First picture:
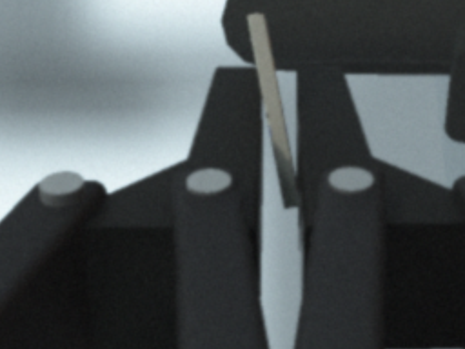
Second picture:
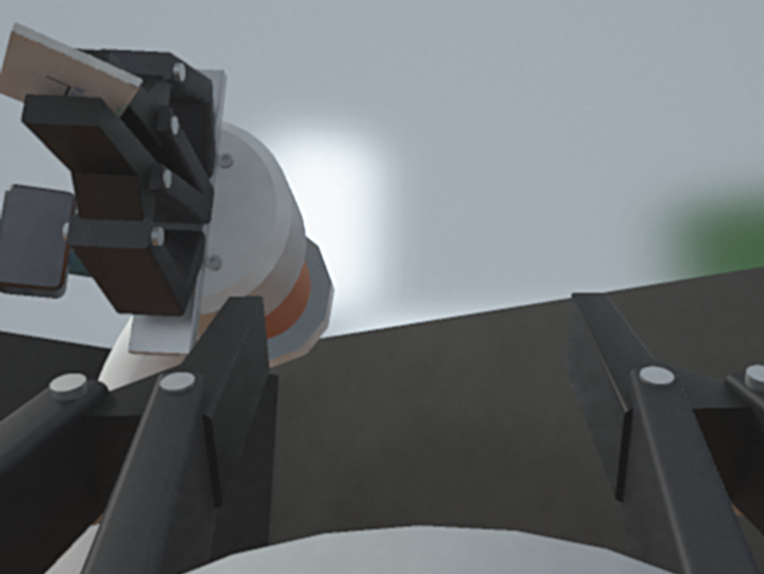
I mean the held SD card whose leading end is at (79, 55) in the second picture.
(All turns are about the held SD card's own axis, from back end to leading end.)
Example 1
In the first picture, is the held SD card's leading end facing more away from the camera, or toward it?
Away

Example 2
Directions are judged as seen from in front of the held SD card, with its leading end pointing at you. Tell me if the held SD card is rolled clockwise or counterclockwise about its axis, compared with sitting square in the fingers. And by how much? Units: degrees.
Clockwise, 10°

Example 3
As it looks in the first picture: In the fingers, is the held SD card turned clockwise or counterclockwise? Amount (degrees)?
Counterclockwise, 10°

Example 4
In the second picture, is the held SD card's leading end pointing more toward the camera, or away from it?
Toward

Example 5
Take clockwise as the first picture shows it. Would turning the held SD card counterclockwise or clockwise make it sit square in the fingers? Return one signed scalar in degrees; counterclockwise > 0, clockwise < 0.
-10

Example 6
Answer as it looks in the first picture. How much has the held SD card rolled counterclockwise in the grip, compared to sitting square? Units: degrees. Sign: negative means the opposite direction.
10
